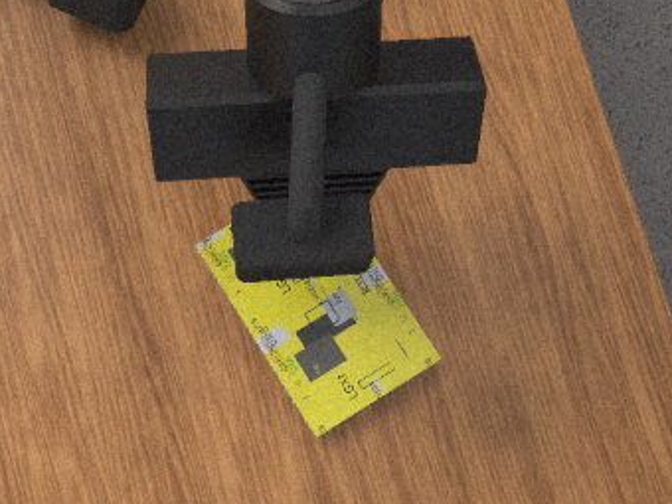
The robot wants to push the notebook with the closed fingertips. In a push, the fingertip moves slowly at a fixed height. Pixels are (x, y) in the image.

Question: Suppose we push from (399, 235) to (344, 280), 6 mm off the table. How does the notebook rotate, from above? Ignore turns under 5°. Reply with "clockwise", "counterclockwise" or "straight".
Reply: straight
